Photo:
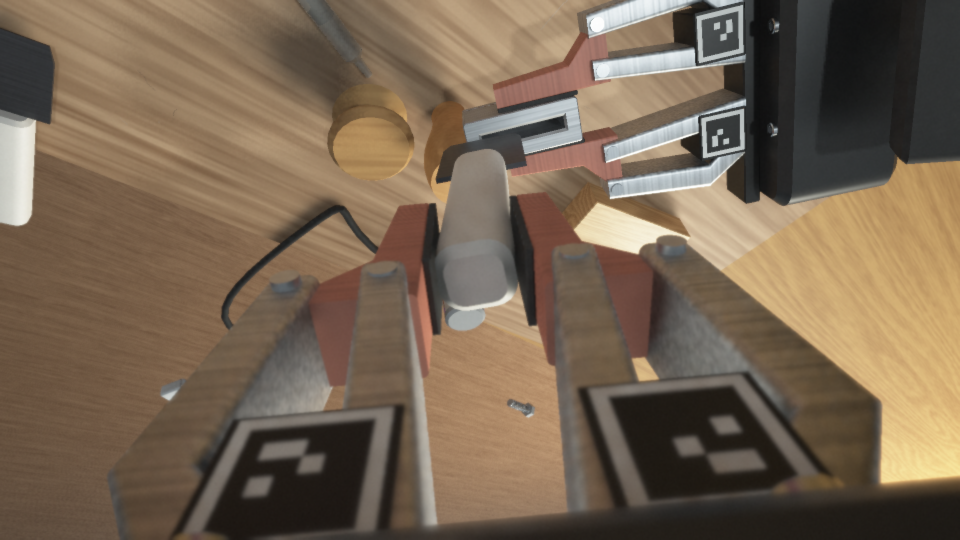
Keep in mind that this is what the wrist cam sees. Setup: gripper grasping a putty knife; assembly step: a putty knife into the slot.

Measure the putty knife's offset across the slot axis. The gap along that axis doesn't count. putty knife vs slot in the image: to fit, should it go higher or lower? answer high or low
high

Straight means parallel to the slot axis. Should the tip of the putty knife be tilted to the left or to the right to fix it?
The tip should be tilted to the left.

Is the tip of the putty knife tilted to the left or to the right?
The tip is tilted to the right.

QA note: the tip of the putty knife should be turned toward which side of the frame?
Left

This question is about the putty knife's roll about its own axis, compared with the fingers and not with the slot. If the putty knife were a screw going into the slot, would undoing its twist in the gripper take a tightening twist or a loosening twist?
It would take a tightening twist of 7 degrees.

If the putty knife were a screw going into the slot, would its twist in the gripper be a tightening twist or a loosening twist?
It would be a loosening twist of 7 degrees.

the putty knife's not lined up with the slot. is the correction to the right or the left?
to the right

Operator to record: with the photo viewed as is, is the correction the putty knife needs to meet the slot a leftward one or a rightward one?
Rightward

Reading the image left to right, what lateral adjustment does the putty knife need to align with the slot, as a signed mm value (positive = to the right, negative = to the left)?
+15 mm
